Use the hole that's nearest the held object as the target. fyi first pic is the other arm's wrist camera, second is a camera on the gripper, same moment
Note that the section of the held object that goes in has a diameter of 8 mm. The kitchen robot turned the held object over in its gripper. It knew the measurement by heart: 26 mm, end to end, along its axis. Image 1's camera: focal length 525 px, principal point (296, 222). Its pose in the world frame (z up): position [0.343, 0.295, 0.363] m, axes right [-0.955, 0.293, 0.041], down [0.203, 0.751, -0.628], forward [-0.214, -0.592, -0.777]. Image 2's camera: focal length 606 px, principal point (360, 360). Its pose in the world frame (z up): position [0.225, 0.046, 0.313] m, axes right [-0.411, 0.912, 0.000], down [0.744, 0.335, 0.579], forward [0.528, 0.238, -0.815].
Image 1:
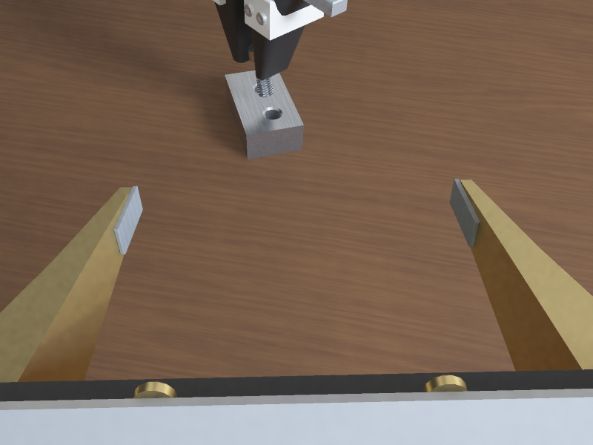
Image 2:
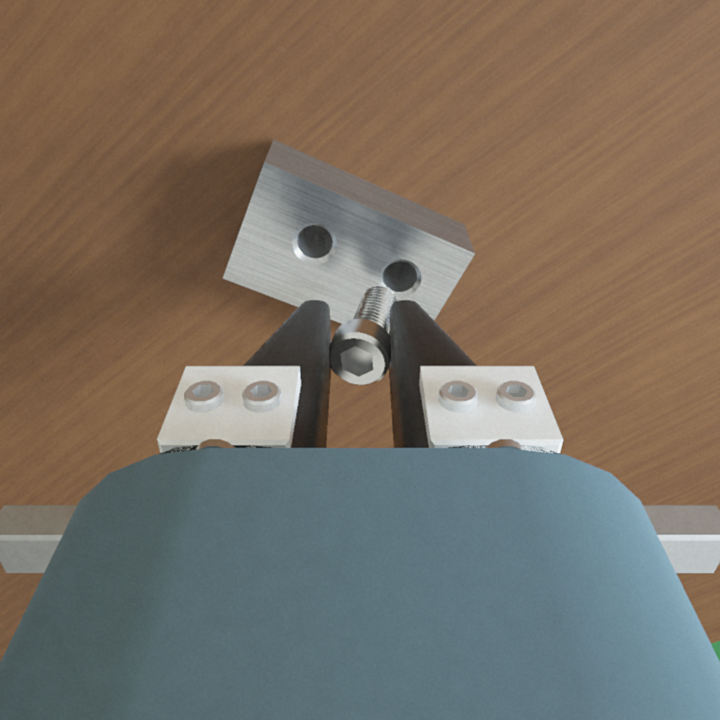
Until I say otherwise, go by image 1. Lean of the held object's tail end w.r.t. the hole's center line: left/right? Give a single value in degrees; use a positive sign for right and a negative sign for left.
-6
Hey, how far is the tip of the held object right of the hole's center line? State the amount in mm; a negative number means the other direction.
-3.5
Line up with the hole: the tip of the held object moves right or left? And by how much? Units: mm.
Right, 3.5 mm
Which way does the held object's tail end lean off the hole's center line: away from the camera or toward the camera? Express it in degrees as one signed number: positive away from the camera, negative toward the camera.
10
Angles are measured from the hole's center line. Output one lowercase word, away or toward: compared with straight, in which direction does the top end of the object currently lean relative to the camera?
away
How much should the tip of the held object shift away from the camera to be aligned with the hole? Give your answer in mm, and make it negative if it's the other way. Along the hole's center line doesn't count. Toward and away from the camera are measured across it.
-3.7
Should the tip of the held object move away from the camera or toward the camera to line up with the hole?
Toward
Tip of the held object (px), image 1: (265, 94)
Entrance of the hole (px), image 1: (272, 113)
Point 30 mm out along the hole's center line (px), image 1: (272, 64)
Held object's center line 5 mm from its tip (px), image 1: (264, 85)
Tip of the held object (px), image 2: (379, 299)
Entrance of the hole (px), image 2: (399, 278)
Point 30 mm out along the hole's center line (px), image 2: (407, 348)
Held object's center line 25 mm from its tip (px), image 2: (358, 358)
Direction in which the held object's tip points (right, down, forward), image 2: [0.20, -0.55, 0.81]
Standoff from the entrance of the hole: 9.4 mm
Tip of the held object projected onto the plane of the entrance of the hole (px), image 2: (378, 280)
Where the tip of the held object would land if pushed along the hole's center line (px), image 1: (266, 108)
